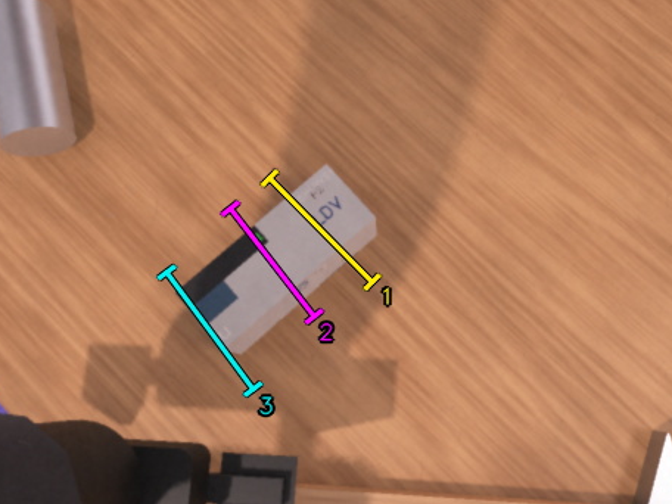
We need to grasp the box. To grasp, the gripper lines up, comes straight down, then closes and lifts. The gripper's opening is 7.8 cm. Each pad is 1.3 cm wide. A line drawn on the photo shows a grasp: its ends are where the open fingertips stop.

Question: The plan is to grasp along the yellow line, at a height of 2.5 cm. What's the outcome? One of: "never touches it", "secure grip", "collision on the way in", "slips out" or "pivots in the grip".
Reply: secure grip
